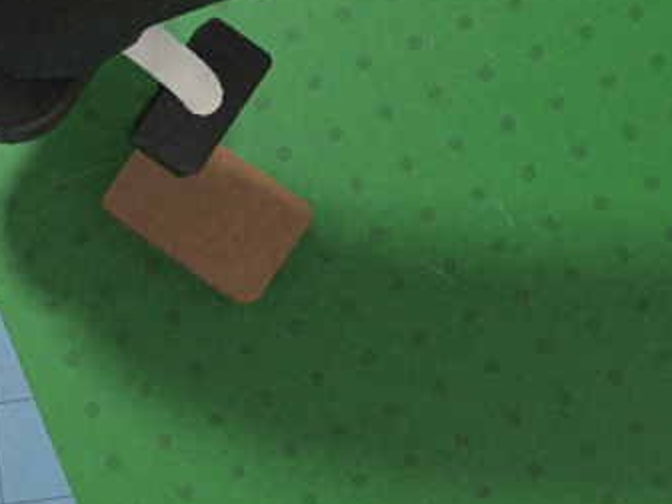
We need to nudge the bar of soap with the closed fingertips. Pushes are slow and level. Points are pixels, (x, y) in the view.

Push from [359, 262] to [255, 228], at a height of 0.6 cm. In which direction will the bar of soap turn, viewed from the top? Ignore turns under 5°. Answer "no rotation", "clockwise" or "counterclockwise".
no rotation
